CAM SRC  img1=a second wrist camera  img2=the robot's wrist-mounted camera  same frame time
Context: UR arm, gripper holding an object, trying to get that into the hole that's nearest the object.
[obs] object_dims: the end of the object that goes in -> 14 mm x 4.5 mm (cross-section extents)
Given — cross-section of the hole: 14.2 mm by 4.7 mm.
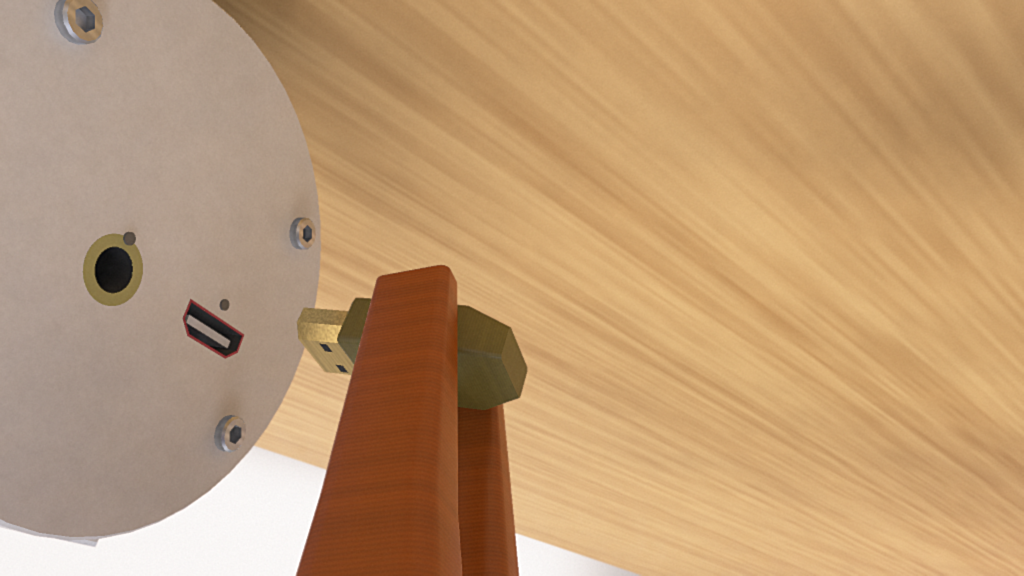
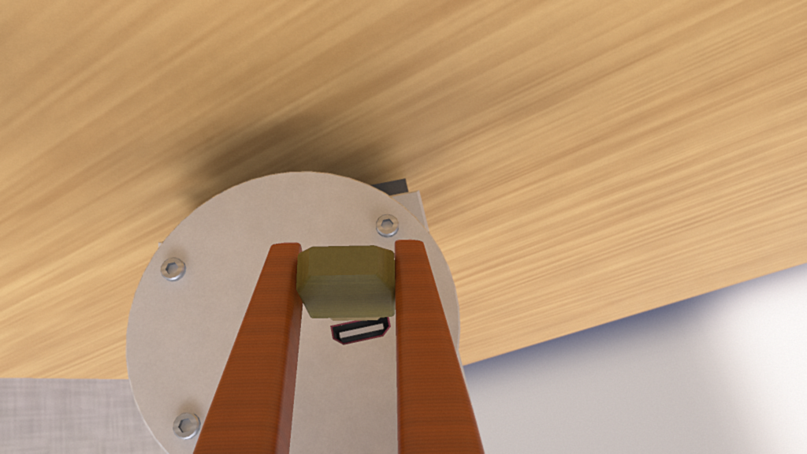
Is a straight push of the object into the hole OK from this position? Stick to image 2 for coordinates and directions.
No. Roll the object 11 degrees counterclockwise, as seen from its rear end. Then push it straight in.
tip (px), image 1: (315,344)
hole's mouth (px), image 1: (212,332)
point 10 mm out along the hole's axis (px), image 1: (261,337)
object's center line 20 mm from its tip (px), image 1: (429,355)
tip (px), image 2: (355,310)
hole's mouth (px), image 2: (361,330)
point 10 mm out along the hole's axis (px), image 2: (358,321)
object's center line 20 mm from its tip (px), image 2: (348,283)
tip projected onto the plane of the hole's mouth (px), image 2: (361,330)
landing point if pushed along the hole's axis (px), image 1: (212,332)
